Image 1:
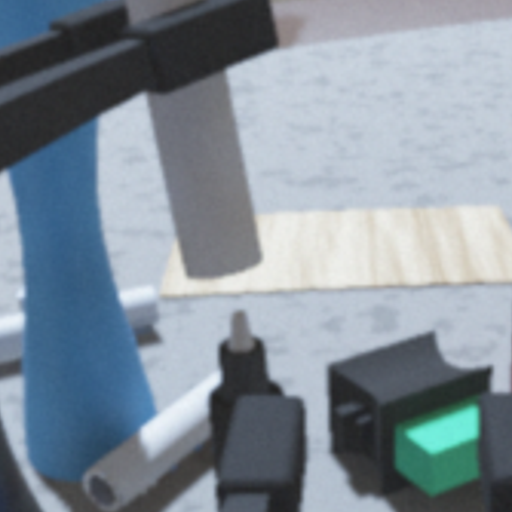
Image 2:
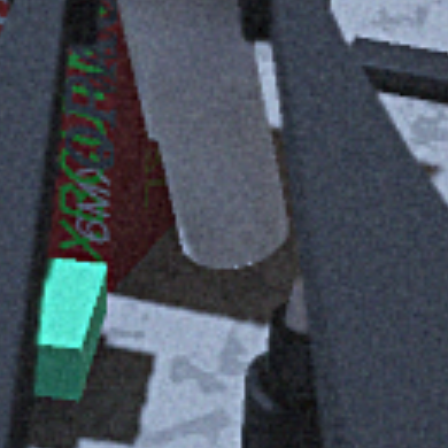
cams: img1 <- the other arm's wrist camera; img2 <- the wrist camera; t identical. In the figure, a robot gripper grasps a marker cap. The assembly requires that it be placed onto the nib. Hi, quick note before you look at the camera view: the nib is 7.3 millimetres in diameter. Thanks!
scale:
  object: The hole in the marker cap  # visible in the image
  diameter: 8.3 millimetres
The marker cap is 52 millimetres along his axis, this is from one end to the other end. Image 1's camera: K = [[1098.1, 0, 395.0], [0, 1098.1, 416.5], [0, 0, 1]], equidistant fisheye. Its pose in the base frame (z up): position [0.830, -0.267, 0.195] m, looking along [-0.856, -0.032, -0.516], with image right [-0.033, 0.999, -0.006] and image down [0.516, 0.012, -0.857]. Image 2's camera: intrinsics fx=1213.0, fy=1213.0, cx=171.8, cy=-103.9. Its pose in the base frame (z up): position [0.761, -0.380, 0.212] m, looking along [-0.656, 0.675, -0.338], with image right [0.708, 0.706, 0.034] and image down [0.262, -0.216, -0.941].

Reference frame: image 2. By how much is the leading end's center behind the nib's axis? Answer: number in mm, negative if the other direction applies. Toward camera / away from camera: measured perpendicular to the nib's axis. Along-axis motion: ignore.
2
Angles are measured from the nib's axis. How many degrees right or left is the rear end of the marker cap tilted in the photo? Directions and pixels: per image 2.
13° left.
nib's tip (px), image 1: [238, 313]
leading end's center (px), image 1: [224, 269]
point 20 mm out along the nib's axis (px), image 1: [228, 173]
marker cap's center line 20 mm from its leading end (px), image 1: [195, 130]
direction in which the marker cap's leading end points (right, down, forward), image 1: [0.16, 0.92, 0.37]
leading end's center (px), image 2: [235, 235]
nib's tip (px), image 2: [305, 282]
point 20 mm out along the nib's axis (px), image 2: [319, 114]
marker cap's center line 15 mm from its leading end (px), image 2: [209, 113]
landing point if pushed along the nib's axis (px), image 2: [233, 262]
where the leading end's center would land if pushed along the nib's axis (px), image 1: [226, 291]
